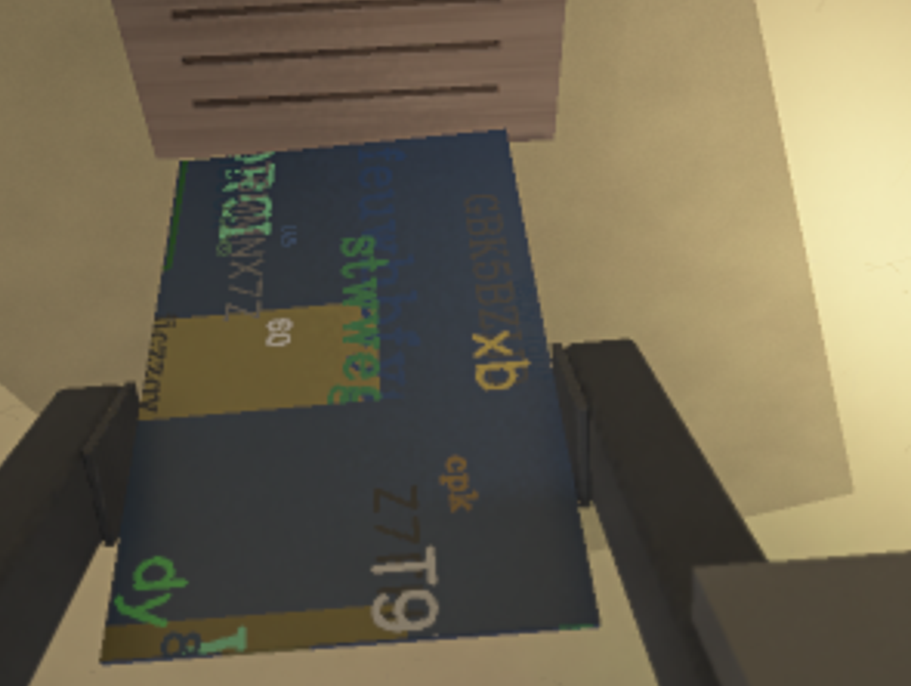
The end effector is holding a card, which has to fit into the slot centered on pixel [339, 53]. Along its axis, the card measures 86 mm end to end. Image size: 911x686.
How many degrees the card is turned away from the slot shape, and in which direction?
2° counterclockwise
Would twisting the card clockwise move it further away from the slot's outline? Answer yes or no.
No
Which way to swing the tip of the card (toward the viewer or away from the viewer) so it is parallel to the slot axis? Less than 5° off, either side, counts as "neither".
neither
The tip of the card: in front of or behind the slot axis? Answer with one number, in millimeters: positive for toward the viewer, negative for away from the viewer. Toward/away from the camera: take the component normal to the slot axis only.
-6
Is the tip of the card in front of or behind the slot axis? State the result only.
behind
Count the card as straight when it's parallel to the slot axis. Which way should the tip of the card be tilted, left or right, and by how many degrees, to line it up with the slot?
Right, 2 degrees
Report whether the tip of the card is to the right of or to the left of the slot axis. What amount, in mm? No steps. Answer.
right, 1 mm
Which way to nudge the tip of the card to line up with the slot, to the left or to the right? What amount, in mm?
left, 1 mm
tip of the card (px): (341, 146)
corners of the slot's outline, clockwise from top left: (186, 58), (493, 42), (493, 49), (188, 65)
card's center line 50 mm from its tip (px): (344, 383)
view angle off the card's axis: 38°
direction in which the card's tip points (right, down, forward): [-0.04, -0.75, 0.66]
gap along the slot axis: 17 mm
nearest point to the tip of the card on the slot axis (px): (336, 113)
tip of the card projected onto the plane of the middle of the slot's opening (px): (344, 86)
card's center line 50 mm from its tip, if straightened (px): (331, 380)
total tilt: 2°
